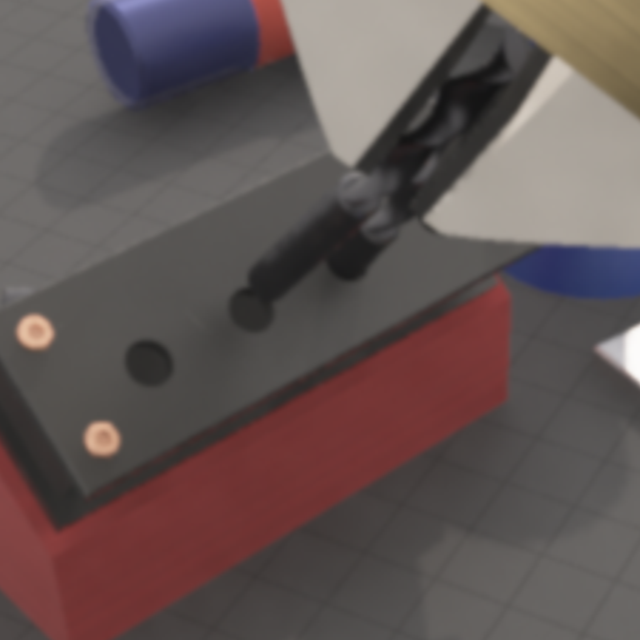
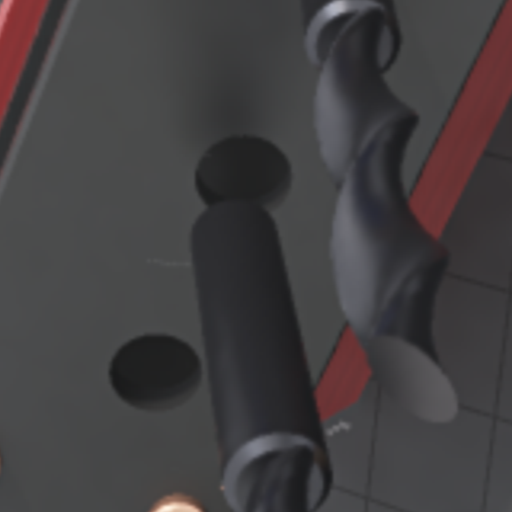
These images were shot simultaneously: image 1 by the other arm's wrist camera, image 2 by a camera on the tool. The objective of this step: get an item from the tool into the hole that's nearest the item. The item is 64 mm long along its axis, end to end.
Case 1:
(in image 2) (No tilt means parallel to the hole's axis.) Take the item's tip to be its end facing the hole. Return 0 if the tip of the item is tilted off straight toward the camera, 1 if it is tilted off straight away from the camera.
1
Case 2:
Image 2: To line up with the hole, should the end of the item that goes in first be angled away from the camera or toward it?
toward
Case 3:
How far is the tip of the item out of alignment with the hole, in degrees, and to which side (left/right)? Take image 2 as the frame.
3.9 degrees, left
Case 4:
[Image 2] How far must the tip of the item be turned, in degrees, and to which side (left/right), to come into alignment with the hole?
3.9 degrees, right
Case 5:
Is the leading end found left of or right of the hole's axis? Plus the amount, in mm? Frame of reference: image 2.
left, 0.9 mm
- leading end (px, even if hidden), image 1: (265, 283)
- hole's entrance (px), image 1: (251, 309)
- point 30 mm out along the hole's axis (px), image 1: (329, 219)
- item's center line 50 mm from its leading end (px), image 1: (449, 111)
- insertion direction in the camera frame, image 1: [-0.38, 0.27, 0.89]
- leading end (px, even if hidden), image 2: (233, 234)
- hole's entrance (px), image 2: (243, 178)
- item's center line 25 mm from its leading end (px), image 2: (272, 447)
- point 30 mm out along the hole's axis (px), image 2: (255, 438)
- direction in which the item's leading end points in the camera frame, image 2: [-0.13, -0.37, 0.92]
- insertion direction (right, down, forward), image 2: [-0.06, -0.42, 0.91]
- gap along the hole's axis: 7.9 mm
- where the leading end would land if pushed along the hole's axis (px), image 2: (231, 177)
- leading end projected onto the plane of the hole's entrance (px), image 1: (247, 305)
